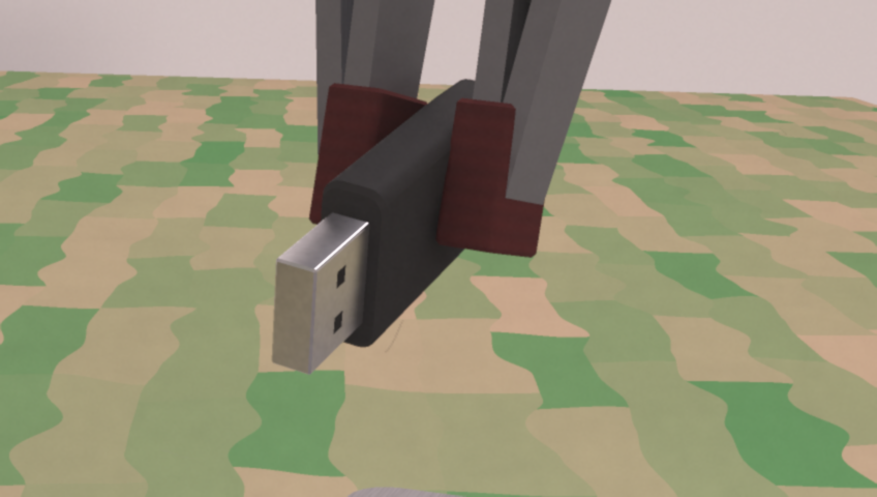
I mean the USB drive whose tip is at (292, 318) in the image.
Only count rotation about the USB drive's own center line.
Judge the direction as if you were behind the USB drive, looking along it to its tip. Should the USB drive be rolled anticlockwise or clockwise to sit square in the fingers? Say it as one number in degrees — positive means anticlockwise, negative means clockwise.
-9.3

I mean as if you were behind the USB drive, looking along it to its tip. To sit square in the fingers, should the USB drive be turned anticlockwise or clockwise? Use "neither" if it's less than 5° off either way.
Clockwise

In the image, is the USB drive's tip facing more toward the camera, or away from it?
Toward

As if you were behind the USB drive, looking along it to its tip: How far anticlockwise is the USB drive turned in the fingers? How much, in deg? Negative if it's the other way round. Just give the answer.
9.3

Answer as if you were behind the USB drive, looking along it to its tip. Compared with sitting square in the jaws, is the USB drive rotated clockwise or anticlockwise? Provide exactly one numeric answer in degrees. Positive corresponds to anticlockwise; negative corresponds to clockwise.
9.3
